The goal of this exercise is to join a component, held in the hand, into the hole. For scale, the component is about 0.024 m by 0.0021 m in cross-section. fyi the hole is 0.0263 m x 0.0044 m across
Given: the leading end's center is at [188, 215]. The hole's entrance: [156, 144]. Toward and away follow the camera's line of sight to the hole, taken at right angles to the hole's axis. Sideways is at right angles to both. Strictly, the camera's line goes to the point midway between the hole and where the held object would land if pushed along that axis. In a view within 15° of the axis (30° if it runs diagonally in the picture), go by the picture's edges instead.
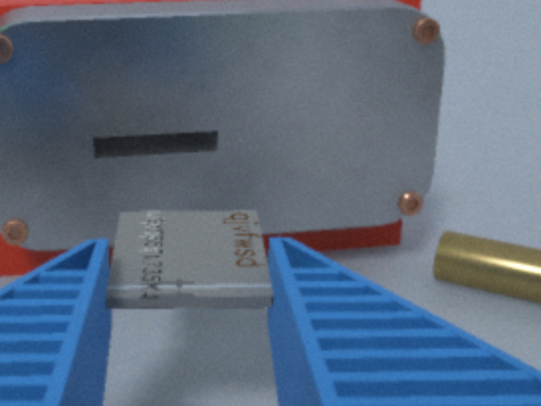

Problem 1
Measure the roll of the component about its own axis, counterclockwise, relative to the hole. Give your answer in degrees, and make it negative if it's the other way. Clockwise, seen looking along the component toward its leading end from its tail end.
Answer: 0.0

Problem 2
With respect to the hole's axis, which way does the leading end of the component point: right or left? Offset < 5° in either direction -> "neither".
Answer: right

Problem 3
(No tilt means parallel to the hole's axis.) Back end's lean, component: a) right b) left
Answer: b

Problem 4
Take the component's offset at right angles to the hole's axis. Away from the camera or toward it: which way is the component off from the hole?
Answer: away

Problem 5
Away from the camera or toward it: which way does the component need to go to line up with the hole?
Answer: toward
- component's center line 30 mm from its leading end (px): [189, 295]
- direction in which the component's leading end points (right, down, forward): [-0.01, -0.39, 0.92]
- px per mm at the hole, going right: 4.8
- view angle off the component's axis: 22.8°
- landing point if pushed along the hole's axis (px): [162, 156]
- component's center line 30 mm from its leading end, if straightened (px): [222, 292]
